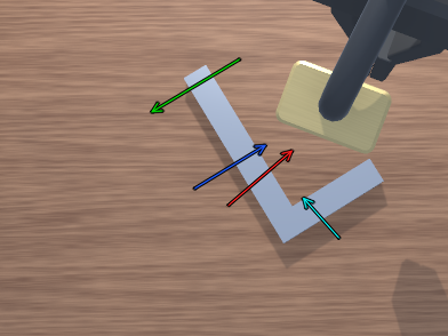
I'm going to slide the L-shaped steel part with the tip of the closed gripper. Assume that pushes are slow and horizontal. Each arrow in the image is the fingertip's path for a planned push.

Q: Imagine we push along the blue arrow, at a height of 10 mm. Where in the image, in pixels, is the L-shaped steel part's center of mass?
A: (274, 166)

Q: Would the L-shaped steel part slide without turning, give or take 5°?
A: No
